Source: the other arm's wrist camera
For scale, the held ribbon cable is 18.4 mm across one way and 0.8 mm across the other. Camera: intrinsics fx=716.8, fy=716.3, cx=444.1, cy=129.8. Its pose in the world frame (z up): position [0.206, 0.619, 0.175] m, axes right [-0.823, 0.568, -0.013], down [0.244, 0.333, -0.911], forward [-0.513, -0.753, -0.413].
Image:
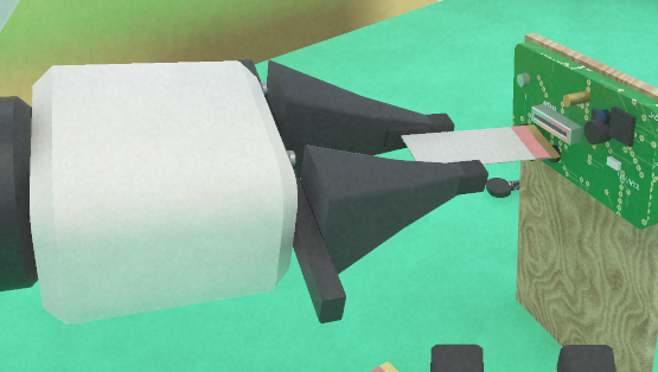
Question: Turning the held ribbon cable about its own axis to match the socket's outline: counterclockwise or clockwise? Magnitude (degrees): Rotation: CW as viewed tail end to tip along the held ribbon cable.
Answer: Counterclockwise, 14°
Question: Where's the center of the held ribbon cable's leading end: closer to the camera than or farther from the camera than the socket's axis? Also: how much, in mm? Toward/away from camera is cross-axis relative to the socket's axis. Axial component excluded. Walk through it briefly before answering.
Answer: Tip at (546, 140), socket at (549, 125)
Gap along the axis ≈ 0.7 mm
Pushed straight in, it lands at (548, 140)
Its miss has a component of 4.8 px farther from the camera
Scale that way ≈ 1.54 px/mm
Offset = 4.8 / 1.54 = 3.1 mm
So: Farther, 3.1 mm
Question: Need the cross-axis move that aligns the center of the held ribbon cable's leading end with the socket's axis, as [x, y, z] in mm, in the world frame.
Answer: [0.0, 0.3, 5.9]
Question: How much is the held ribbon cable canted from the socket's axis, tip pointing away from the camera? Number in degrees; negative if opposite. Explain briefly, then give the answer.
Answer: If it were straight, the held ribbon cable would be seen about 58° from end-on
It's seen about 56° from end-on
Its tail end leans 58 - 56 = 2° closer to the camera, so its tip points farther from the camera
So: 2
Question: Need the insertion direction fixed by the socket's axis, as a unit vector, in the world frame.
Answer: [-0.99, 0.13, 0.00]
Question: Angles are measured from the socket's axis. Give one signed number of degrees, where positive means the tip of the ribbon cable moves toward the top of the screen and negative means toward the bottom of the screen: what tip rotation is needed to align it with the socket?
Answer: 7
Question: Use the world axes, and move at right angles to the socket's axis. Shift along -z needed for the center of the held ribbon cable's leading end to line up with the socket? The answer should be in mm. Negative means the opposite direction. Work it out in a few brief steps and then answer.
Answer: Move down in the image ≈ -5.0 mm, along [0.06, 0.48, -0.87]
Move farther from the camera ≈ -3.1 mm, along [-0.11, -0.86, -0.49]
z: -5.0 × -0.87 + -3.1 × -0.49 = 5.9 mm
So: -5.9
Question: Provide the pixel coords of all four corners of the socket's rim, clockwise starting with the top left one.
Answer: (534, 113), (566, 133), (565, 137), (534, 117)
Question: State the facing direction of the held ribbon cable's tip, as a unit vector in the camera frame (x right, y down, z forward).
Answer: [0.90, -0.07, 0.44]
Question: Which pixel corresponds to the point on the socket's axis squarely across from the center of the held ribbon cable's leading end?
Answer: (547, 125)
